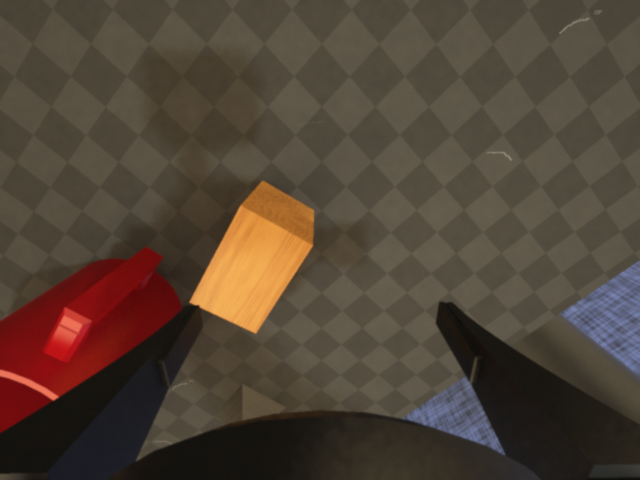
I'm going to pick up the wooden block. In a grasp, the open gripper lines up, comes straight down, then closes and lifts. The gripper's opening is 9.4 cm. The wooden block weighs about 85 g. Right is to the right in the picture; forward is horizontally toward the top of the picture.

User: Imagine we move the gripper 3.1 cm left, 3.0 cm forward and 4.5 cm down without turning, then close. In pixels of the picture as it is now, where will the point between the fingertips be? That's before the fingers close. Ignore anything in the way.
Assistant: (257, 210)

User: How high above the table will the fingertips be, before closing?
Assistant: 4.9 cm

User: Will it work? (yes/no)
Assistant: no
